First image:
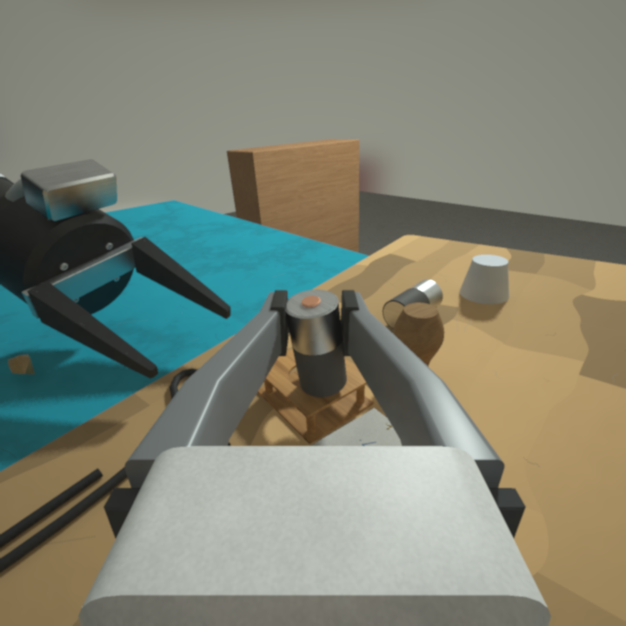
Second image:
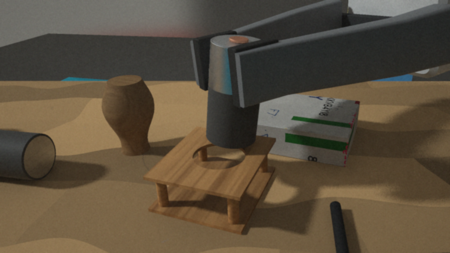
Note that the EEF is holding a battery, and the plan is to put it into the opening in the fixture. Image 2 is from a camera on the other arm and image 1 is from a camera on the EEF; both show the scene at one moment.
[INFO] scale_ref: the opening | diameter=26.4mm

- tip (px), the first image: x=323, y=380
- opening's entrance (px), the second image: x=219, y=155
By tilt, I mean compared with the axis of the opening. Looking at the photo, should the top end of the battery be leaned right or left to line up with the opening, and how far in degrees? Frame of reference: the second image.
Left, 6°
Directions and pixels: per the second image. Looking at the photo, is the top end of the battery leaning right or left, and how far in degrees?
Right, 6°
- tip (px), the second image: x=230, y=136
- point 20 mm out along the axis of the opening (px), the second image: x=217, y=118
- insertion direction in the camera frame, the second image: [0.04, 0.90, 0.43]
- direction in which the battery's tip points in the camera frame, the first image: [0.13, 0.83, 0.55]
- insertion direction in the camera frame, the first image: [0.05, 0.87, 0.48]
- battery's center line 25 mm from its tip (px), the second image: x=234, y=91
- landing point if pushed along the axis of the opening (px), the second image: x=231, y=143
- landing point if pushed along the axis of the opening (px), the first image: x=323, y=386
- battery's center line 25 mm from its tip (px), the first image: x=317, y=344
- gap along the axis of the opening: 4.0 mm
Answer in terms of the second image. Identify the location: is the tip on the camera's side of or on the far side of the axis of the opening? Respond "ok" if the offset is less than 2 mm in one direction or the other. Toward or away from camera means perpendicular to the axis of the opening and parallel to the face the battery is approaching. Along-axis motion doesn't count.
far side
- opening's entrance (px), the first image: x=310, y=374
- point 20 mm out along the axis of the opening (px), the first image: x=308, y=345
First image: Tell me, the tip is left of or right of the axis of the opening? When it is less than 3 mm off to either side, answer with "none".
right
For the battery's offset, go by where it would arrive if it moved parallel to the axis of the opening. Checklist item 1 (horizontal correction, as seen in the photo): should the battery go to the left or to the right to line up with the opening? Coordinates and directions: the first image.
Left
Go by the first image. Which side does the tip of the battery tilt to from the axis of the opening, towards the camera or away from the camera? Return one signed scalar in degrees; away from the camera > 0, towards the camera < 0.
4
